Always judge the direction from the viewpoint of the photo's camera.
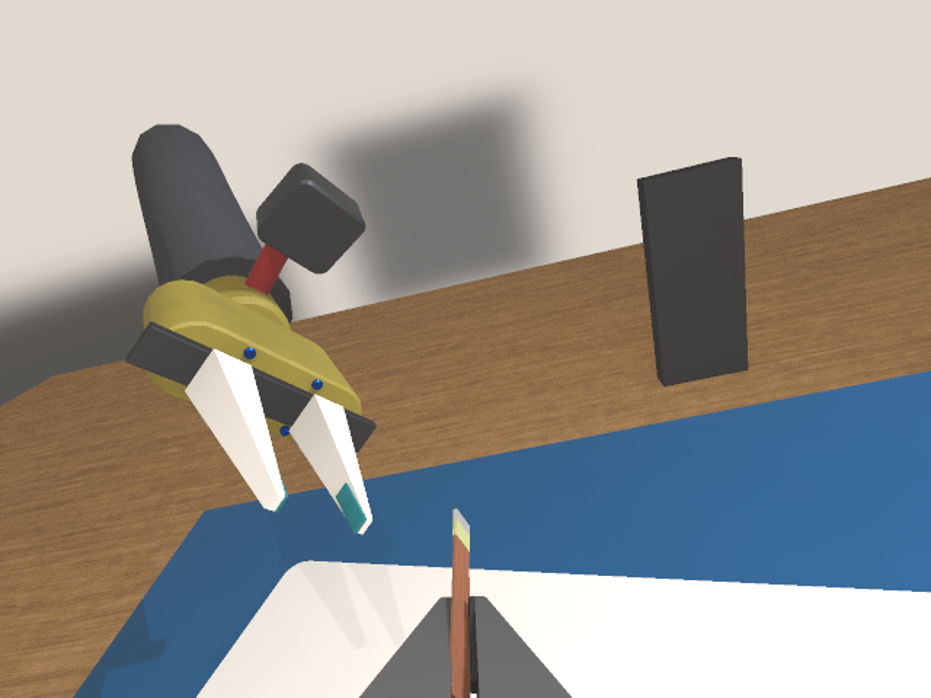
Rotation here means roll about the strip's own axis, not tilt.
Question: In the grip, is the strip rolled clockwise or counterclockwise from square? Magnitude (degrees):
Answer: counterclockwise, 30.3°
